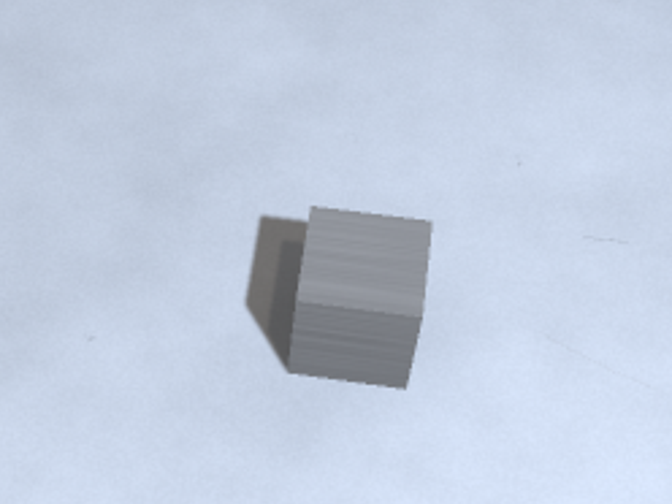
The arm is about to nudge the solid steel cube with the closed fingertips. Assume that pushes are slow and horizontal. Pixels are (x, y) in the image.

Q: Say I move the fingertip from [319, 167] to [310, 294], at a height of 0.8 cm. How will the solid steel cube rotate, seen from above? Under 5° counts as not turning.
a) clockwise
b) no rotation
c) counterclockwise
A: c
